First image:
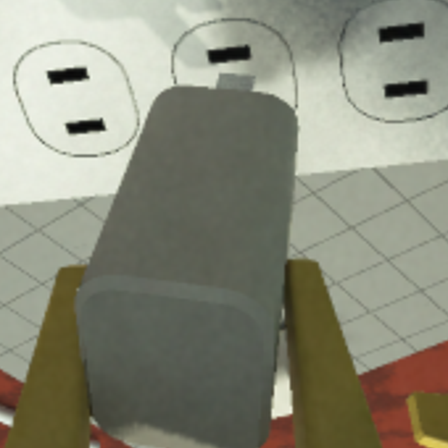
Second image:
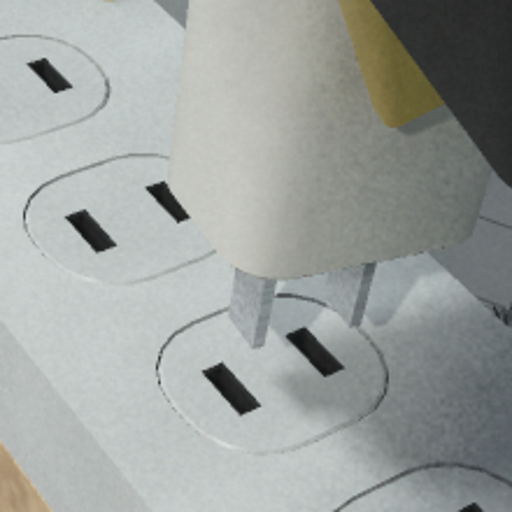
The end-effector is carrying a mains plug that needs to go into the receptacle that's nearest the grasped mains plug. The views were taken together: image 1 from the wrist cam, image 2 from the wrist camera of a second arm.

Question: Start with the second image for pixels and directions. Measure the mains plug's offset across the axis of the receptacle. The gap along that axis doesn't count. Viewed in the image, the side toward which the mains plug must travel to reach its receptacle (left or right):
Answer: Left
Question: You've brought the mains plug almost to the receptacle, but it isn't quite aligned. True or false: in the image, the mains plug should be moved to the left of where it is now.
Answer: True
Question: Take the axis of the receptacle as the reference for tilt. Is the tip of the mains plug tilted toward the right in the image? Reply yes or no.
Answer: yes
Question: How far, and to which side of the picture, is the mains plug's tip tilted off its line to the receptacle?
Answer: 2° to the right
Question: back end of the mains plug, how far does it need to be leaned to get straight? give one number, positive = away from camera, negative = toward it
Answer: -6°
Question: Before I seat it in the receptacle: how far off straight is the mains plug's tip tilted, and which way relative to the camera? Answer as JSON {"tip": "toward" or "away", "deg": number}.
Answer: {"tip": "toward", "deg": 6}
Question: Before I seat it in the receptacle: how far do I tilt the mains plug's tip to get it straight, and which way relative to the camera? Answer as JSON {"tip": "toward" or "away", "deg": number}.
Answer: {"tip": "away", "deg": 6}
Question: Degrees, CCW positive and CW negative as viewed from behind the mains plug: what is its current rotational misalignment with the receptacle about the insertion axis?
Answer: -11°
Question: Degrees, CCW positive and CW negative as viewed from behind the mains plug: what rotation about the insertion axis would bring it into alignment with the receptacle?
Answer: 11°
